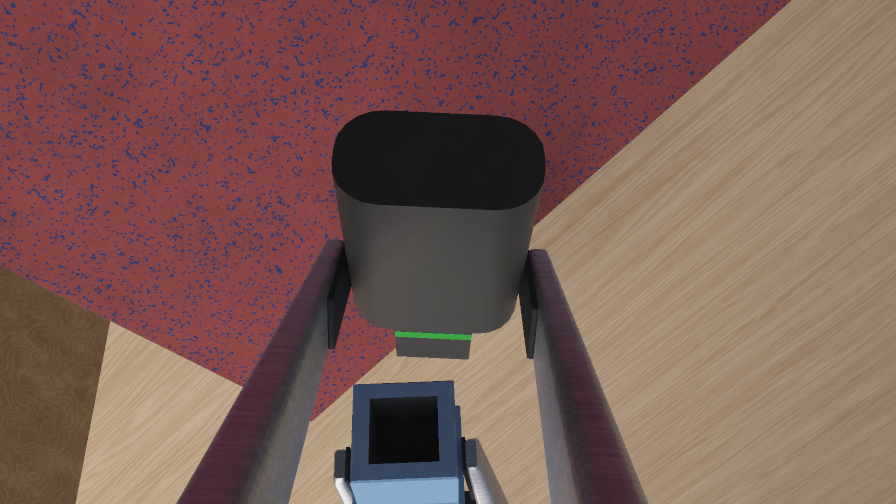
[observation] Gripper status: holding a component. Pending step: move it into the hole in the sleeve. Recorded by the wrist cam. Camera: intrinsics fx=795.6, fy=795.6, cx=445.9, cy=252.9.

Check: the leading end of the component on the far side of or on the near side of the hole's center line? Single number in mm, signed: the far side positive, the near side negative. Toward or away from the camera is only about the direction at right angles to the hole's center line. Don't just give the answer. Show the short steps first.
Tip at (434, 326), hole at (403, 429)
Gap along the axis ≈ 33.1 mm
Pushed straight in, it lands at (438, 399)
Its miss has a component of 25.6 px to the far side
Scale that way ≈ 4.19 px/mm
Offset = 25.6 / 4.19 = 6.1 mm
Answer: +6.1
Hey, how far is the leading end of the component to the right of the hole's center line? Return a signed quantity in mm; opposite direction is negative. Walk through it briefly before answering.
Tip at (434, 326), hole at (403, 429)
Gap along the axis ≈ 33.1 mm
Pushed straight in, it lands at (438, 399)
Its miss has a component of 37.5 px right
Scale that way ≈ 4.49 px/mm
Offset = 37.5 / 4.49 = 8.4 mm
Answer: +8.4
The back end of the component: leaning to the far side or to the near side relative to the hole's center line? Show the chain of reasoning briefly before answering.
If it were straight, the component would be seen about 30° from end-on
It's seen about 24° from end-on
Its back end leans 30 - 24 = 6° to the near side, so its tip points to the far side
Answer: near side
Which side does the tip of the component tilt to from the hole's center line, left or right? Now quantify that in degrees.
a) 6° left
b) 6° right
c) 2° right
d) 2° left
d
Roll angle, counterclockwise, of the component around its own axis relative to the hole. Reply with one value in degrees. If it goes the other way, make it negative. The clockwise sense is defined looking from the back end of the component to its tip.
-4
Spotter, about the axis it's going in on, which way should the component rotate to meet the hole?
Counterclockwise
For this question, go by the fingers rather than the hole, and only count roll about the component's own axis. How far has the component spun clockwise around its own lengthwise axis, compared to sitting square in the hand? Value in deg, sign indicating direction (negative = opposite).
0
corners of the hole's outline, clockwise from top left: (369, 398), (437, 395), (439, 461), (368, 464)
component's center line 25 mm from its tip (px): (436, 263)
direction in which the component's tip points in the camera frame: [-0.02, 0.49, 0.87]
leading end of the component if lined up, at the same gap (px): (393, 359)
